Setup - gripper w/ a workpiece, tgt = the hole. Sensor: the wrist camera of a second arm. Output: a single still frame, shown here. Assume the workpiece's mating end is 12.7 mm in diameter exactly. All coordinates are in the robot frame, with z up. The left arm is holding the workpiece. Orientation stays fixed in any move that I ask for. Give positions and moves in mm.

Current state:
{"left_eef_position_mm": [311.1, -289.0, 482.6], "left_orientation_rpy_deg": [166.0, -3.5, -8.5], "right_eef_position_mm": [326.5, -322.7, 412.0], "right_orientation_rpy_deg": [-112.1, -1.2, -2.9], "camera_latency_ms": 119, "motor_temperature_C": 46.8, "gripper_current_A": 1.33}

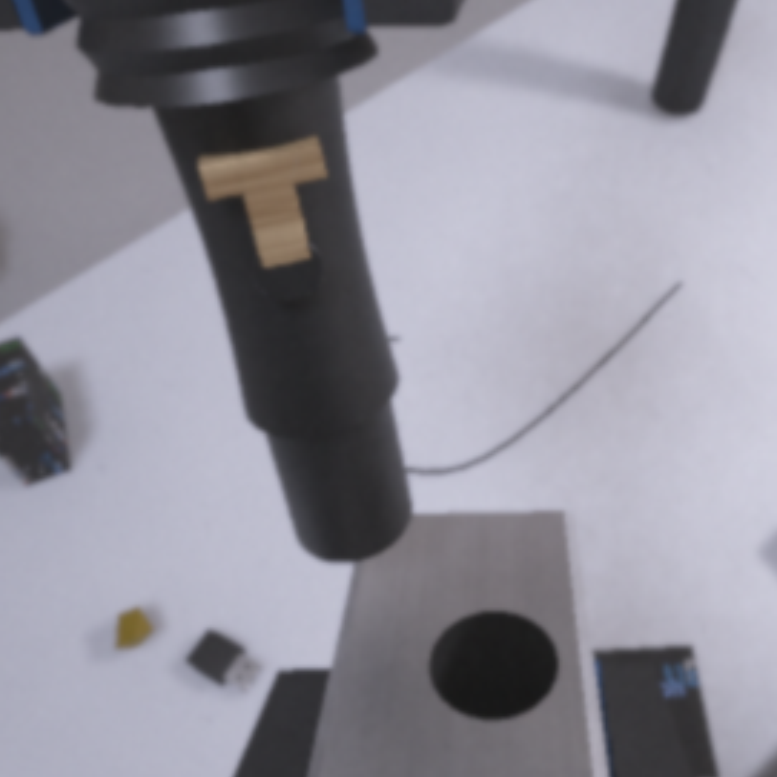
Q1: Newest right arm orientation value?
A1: [-112.1, -1.2, -2.9]

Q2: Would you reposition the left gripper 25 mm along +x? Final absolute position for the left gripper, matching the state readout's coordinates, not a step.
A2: [336.1, -289.0, 482.6]
